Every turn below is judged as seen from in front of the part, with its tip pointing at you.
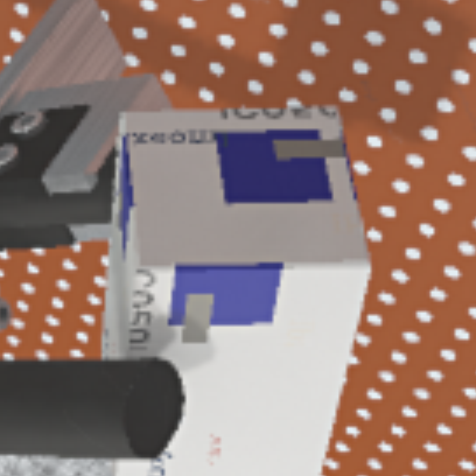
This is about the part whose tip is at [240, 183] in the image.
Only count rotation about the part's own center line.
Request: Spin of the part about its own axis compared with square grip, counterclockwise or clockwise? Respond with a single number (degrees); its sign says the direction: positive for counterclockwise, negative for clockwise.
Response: 29
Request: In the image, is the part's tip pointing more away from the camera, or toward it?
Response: toward
